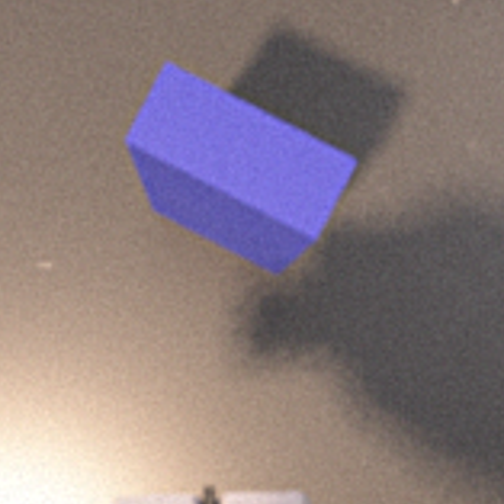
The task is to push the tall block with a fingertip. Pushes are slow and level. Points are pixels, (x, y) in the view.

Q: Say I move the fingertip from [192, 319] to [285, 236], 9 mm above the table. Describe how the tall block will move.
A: It slides, and turns counterclockwise by about 35° (seen from above).
